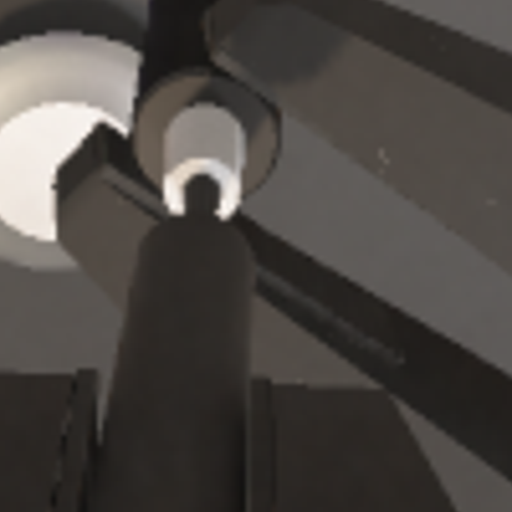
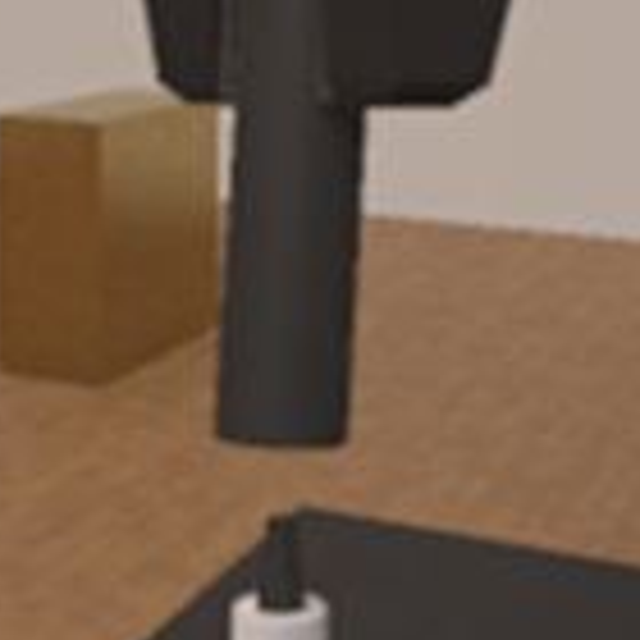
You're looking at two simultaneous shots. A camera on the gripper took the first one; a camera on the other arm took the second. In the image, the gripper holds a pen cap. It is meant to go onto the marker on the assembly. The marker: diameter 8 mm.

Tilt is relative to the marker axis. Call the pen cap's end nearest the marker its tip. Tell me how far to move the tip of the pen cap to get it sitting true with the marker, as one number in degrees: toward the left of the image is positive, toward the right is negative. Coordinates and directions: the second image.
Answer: -3°
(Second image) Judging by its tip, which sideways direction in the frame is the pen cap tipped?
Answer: Left
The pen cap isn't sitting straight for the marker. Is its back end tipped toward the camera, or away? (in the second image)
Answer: Away
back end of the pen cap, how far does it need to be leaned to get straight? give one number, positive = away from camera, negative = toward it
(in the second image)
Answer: -4°
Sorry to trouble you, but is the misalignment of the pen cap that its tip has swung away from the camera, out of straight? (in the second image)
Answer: No
